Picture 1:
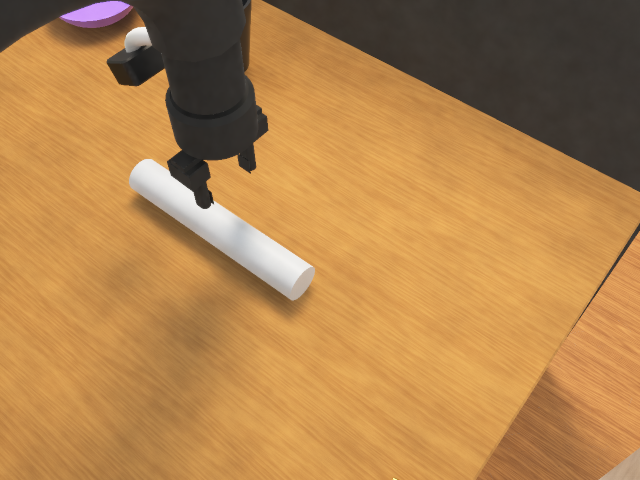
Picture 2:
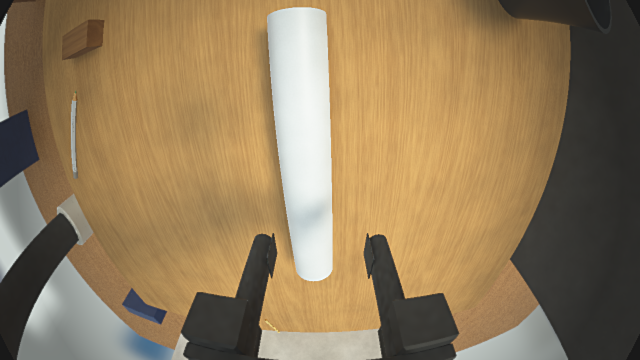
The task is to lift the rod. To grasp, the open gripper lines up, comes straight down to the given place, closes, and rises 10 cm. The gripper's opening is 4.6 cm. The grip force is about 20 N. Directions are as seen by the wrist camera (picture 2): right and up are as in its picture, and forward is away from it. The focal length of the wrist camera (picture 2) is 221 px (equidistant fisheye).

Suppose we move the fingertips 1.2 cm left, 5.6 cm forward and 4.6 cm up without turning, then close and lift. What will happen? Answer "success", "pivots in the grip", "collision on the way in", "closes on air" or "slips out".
success

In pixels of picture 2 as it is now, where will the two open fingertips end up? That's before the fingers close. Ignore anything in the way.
(274, 162) and (335, 162)

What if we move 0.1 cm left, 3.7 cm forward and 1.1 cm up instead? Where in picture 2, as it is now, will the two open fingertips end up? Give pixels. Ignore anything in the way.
(285, 212) and (353, 212)

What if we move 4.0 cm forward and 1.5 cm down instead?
(287, 248) and (353, 248)

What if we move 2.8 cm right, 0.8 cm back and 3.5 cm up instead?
(331, 174) and (423, 175)

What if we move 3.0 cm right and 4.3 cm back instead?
(340, 281) and (461, 268)
